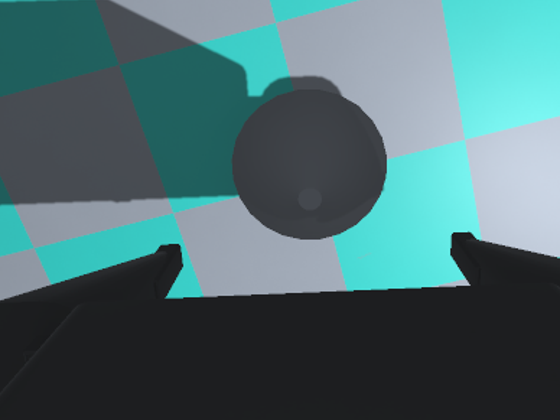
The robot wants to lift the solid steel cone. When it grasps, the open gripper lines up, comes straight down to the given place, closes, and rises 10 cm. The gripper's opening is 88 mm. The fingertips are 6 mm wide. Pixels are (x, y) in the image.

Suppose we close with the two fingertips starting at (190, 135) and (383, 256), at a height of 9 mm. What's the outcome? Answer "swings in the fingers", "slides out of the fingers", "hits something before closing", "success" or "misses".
slides out of the fingers
